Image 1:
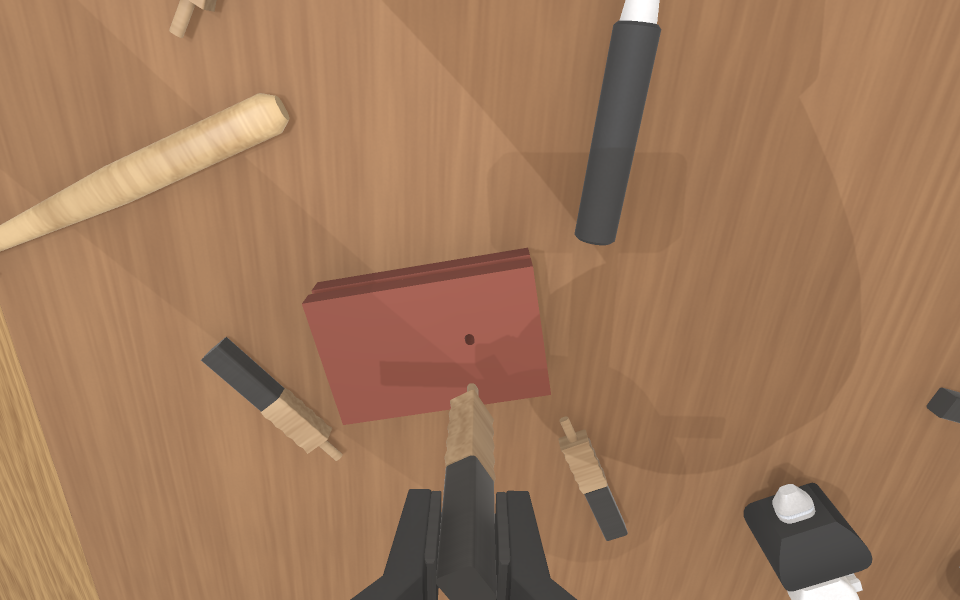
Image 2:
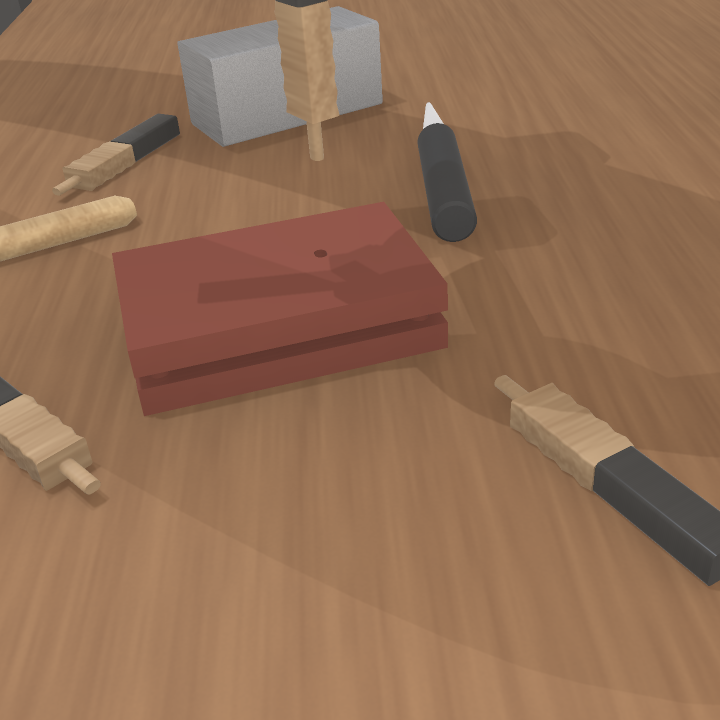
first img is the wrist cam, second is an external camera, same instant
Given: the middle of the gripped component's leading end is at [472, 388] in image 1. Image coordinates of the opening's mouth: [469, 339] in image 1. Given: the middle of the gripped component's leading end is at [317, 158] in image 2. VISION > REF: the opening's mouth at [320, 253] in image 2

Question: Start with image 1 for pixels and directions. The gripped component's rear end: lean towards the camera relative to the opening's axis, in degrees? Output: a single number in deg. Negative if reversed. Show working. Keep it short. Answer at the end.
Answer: If it were straight, the gripped component would be seen about 33° from end-on
It's seen about 33° from end-on
Its rear end leans 33 - 33 = 0°
Answer: 0
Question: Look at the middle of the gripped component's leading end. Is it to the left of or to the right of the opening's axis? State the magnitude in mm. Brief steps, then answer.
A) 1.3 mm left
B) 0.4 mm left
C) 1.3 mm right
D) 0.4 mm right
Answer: Tip at [472, 388], opening at [469, 339]
Gap along the axis ≈ 26.0 mm
Pushed straight in, it lands at [473, 344]
Its miss has a component of 4.0 px to the right
Scale that way ≈ 3.04 px/mm
Offset = 4.0 / 3.04 = 1.3 mm
Answer: C
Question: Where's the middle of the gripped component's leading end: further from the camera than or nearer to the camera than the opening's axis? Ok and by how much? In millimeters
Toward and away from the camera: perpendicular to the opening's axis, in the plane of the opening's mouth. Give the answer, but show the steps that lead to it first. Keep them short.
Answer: Image 1: tip at [472, 388], opening at [469, 339]
Image 2: tip at [317, 158], opening at [320, 253]
Let g be the gap along the axis, d the offset away from image 1's camera, and s the offset to the right in image 1
s ≈ 1.3 mm
In image 1 it looks 13.8 mm out along the axis: 0.48 g + 0.88 d - 0.01 s = 13.8
In image 2 it looks 22.1 mm out along the axis: 0.88 g - 0.47 d + 0.01 s = 22.1
Solving: g = 25.9 mm, d = 1.6 mm
Answer: further, 1.6 mm
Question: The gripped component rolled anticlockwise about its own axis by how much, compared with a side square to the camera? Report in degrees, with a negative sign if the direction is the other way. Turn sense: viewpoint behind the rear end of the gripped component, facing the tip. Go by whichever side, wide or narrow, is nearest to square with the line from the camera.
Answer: 31
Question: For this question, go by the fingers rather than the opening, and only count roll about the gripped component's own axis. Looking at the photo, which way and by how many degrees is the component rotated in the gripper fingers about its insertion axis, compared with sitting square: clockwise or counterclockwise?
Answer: counterclockwise, 31°
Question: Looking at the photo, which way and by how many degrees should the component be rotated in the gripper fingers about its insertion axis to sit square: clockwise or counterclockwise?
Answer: clockwise, 31°
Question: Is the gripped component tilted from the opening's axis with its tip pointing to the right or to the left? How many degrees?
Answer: 0°
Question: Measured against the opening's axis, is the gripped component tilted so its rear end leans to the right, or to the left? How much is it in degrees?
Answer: 0°
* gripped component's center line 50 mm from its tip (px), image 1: [468, 527]
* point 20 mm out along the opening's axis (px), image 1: [468, 371]
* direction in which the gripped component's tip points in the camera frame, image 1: [0.01, -0.41, 0.91]
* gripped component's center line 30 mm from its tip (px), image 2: [303, 26]
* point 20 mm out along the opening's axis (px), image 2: [313, 179]
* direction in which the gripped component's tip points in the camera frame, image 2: [0.07, 0.82, 0.57]
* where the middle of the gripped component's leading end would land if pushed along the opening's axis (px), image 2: [326, 256]
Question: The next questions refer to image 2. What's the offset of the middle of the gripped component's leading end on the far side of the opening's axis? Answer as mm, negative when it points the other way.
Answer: -1.7
